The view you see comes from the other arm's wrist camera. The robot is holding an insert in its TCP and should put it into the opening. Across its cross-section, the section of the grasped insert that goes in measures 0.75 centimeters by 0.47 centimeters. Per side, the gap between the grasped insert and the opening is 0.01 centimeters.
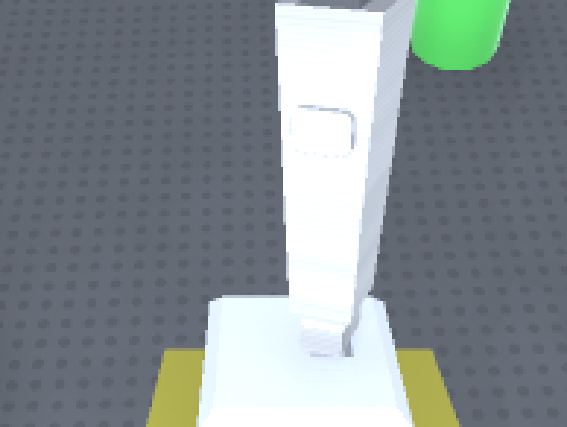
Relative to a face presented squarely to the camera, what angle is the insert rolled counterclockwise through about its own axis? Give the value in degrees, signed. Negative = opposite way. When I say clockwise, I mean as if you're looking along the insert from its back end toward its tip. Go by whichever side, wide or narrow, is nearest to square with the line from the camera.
-16.0
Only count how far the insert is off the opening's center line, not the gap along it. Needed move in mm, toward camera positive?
-2.0 mm
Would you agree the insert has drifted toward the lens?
Yes
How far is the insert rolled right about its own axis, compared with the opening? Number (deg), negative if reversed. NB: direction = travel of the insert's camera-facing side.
-21.7
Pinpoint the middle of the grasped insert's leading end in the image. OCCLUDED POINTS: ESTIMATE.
x=330, y=337
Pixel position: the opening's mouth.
x=329, y=338
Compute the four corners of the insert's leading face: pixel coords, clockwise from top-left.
x=321, y=317, x=359, y=324, x=340, y=358, x=299, y=349
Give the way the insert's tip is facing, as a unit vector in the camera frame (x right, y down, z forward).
[0.00, 0.84, 0.55]
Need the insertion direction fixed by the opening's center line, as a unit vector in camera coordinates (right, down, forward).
[0.00, 0.84, 0.55]
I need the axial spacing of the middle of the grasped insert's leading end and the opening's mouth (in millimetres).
1.5 mm
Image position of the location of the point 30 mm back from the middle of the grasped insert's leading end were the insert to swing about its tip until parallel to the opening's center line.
x=345, y=67
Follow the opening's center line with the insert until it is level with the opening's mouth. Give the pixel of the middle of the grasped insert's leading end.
x=329, y=348
